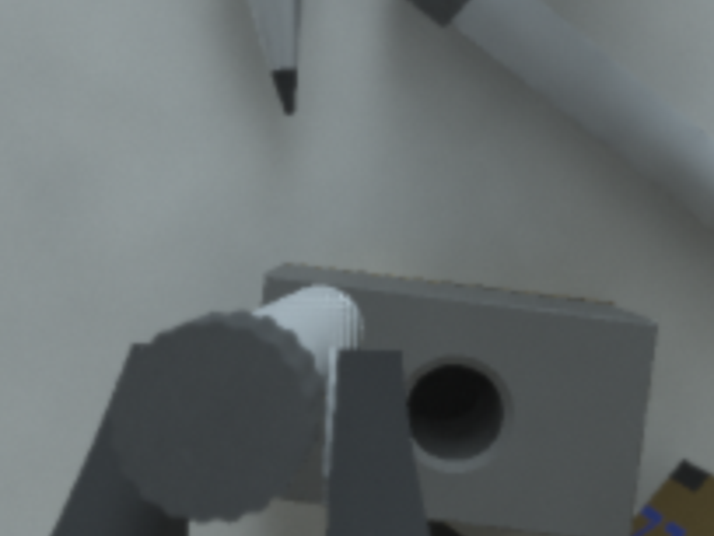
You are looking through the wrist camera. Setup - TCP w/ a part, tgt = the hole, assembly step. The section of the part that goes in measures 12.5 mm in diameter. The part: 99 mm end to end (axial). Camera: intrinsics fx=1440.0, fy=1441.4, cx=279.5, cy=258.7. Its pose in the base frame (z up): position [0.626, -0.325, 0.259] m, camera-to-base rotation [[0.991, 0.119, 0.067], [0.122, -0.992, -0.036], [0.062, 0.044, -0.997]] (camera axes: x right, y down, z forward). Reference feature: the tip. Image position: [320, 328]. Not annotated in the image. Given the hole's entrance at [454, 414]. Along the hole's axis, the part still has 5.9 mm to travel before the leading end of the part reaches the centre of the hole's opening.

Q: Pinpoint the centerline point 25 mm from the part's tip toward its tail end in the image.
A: [303, 342]

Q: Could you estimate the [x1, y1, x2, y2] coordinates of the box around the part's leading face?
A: [281, 289, 359, 367]

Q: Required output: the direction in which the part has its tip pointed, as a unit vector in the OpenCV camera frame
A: [0.11, -0.02, 0.99]

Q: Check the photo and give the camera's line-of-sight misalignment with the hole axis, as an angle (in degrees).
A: 8

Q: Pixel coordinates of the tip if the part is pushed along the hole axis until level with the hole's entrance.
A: [321, 325]

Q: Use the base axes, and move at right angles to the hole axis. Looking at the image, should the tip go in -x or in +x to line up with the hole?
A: +x

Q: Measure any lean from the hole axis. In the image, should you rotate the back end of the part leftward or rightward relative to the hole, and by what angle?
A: Rightward, 3°

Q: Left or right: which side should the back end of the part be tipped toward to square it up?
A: Right

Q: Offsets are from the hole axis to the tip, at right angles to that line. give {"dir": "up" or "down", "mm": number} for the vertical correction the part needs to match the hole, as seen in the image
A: {"dir": "down", "mm": 13.0}

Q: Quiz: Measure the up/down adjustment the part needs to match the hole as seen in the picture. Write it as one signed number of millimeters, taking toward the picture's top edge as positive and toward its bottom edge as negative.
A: -13.0 mm

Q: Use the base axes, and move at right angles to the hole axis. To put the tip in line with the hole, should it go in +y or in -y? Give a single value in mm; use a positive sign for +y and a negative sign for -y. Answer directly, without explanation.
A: -10.5

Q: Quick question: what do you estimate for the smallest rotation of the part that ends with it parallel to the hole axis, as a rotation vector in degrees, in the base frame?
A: [0, 3, 0]

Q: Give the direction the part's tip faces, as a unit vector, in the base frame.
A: [0.18, 0.00, -0.98]
